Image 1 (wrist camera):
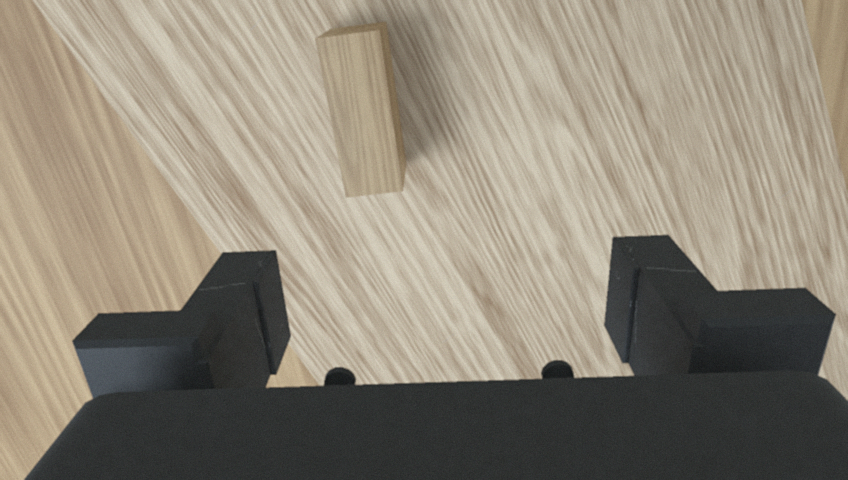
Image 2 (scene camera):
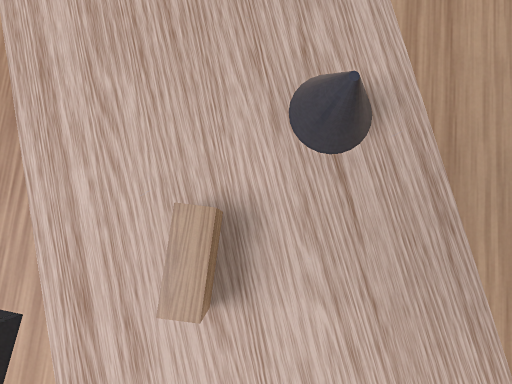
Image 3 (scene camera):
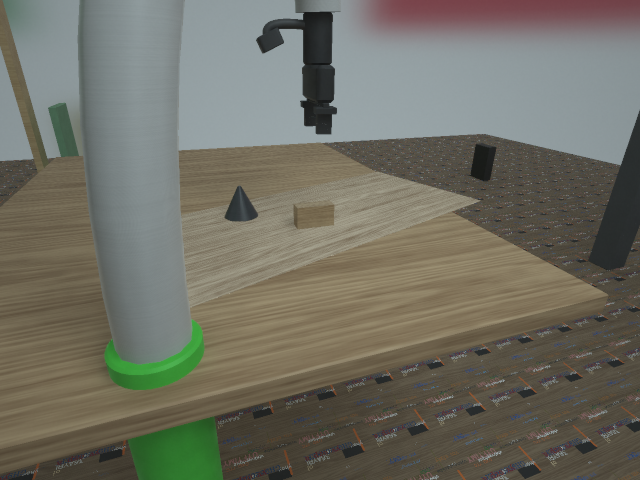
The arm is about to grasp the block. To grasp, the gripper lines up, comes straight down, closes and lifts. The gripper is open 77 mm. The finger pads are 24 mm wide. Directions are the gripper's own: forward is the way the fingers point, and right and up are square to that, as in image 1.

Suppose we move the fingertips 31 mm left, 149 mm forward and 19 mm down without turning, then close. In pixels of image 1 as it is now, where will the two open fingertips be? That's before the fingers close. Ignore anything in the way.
(297, 175) and (456, 168)

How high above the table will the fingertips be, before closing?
15 mm

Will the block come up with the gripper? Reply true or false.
true

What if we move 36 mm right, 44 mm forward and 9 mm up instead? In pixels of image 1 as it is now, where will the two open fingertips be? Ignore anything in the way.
(432, 188) and (692, 177)

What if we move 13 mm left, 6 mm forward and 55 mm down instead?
(272, 451) and (539, 443)

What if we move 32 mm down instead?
(302, 398) and (597, 388)

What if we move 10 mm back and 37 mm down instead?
(297, 440) and (606, 431)
